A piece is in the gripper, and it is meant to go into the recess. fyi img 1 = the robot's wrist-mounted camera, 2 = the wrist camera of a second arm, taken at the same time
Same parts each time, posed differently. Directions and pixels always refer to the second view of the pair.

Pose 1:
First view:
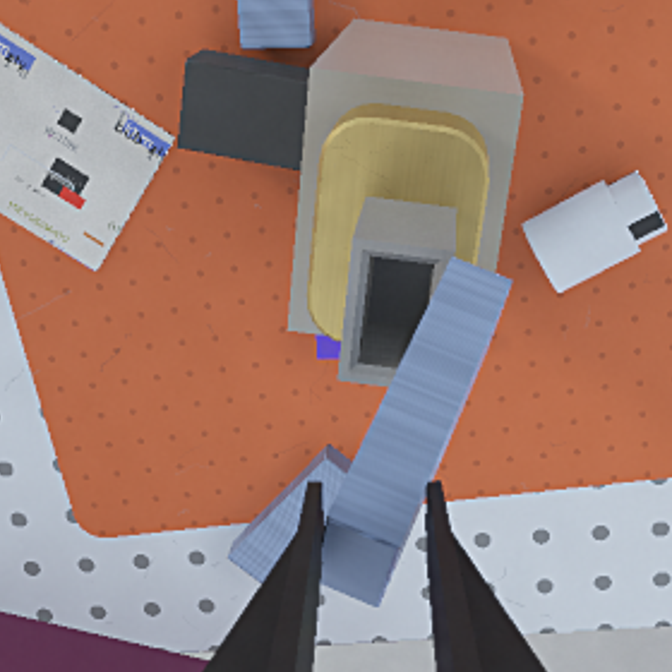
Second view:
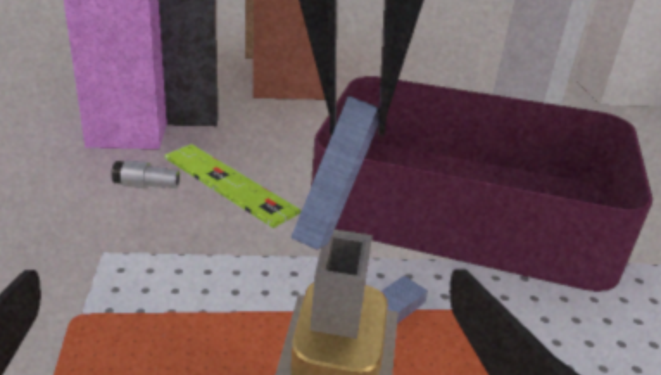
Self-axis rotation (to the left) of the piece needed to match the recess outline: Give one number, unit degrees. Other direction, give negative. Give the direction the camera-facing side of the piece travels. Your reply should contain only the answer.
-9

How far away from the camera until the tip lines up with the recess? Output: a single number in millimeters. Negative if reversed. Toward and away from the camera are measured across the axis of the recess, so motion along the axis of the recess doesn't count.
+6.3

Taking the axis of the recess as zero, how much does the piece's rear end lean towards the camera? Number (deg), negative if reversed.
-28

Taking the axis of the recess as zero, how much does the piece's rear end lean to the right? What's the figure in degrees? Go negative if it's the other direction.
+17

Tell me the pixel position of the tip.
(309, 241)

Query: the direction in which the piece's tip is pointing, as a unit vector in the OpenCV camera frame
[-0.37, 0.92, 0.12]

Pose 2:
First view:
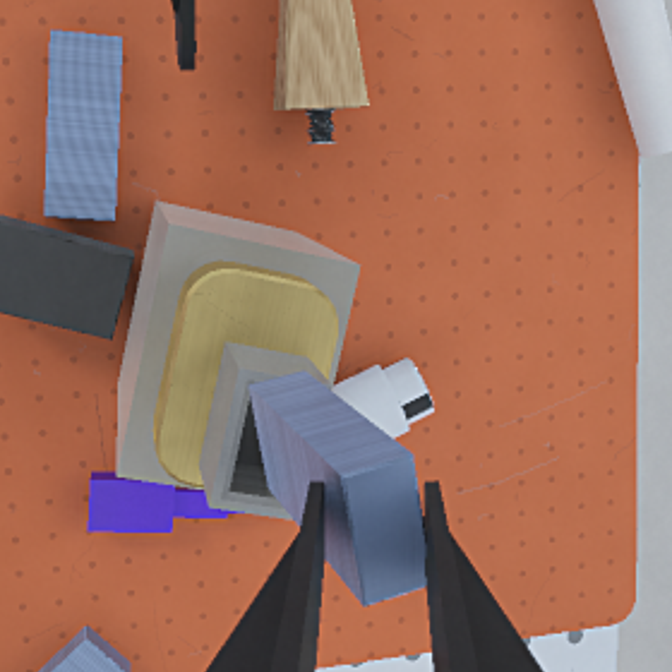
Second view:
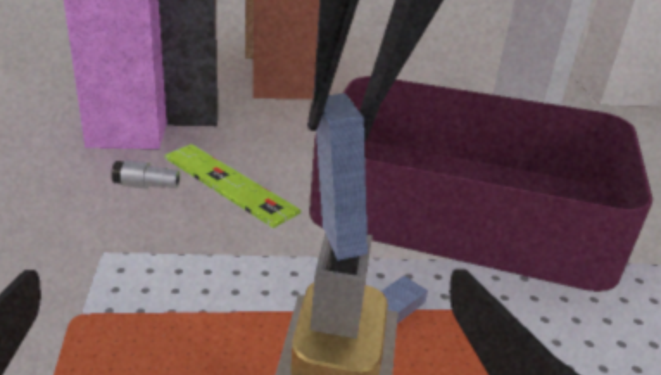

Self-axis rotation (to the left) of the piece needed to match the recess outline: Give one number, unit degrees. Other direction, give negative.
+23

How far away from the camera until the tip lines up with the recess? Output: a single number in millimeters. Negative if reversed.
+6.2

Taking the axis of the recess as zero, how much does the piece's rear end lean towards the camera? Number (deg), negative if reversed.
0

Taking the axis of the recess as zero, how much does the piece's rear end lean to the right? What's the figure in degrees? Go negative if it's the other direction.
-8

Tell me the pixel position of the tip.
(344, 241)

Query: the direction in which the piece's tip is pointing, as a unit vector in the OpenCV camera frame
[0.11, 0.85, 0.51]

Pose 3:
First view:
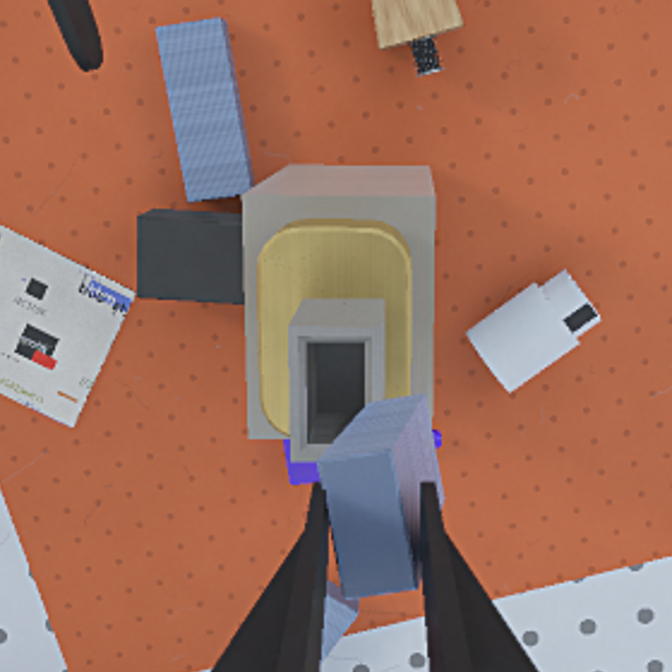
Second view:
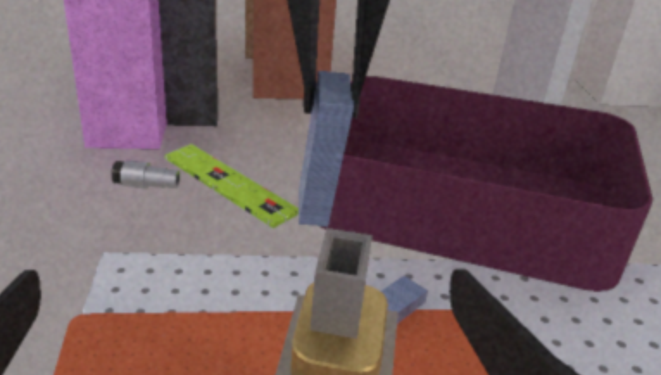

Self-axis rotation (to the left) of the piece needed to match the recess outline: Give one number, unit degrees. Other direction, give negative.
+11

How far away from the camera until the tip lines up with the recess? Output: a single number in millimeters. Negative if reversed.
-8.0

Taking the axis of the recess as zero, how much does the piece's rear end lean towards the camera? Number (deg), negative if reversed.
+8

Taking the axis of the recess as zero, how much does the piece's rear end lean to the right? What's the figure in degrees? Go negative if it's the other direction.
+5

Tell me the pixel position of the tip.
(312, 207)

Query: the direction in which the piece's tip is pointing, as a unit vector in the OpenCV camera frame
[-0.08, 0.75, 0.66]

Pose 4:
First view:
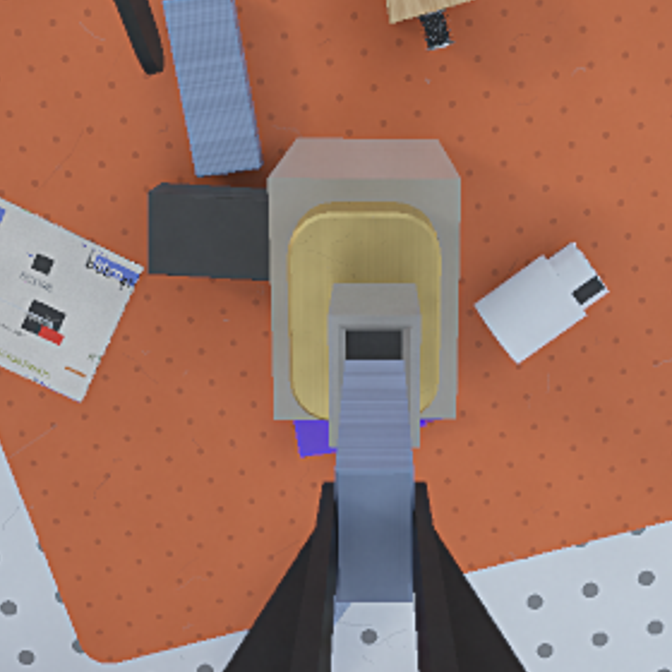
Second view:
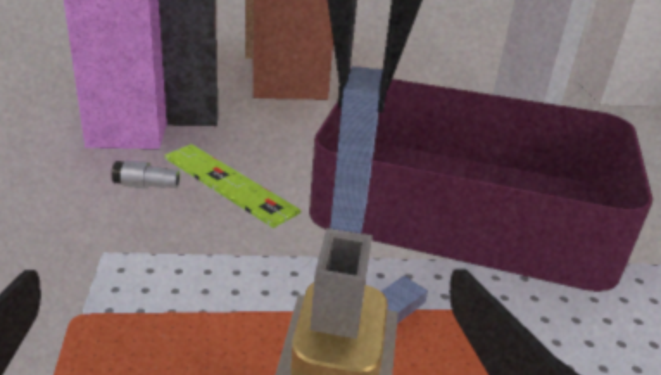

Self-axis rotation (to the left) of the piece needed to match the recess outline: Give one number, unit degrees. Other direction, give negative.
0

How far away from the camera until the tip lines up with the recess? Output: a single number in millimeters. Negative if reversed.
0.0

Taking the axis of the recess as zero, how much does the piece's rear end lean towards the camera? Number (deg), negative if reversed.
0

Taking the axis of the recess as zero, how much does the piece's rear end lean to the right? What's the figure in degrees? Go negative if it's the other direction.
0

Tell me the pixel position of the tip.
(348, 215)

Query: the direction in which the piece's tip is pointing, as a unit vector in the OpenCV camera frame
[-0.02, 0.84, 0.54]
